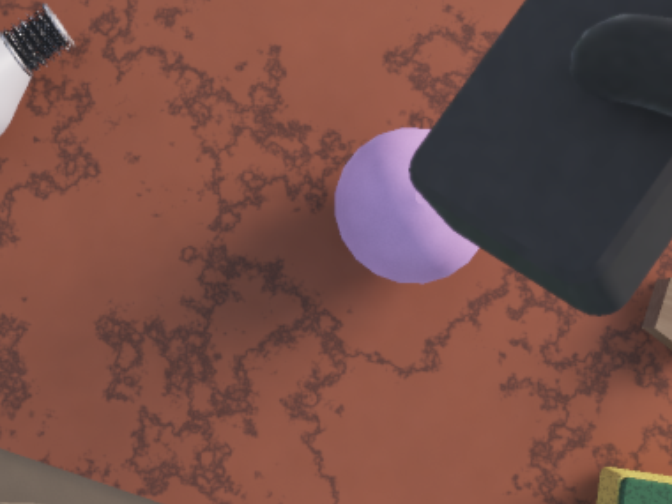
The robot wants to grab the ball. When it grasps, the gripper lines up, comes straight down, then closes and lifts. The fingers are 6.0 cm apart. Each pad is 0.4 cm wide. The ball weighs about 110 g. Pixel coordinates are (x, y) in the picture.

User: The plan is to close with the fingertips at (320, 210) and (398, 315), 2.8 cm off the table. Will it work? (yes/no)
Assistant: no
